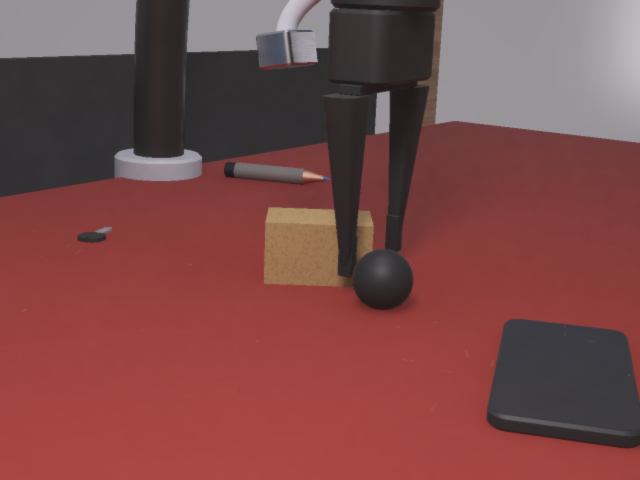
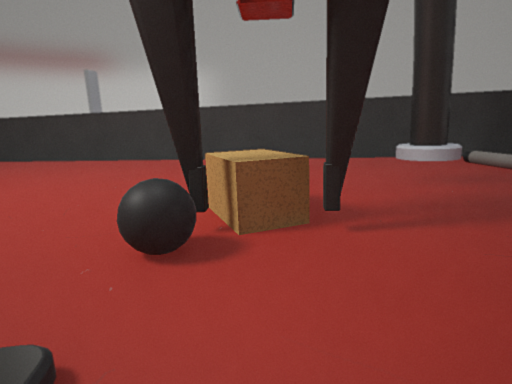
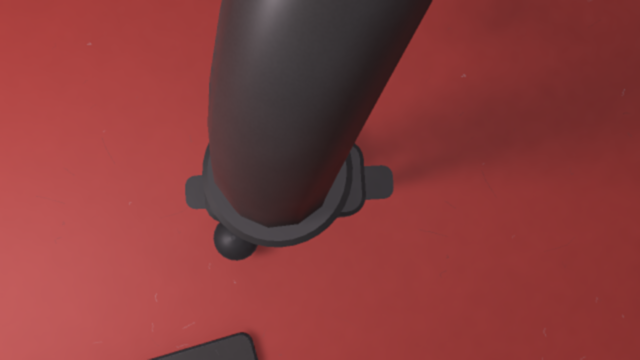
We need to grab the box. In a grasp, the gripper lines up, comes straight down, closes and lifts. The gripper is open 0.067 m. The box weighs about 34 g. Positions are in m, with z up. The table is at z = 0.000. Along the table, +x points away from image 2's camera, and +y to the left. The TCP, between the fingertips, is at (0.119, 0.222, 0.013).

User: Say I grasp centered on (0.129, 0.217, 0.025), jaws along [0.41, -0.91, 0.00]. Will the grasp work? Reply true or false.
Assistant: true
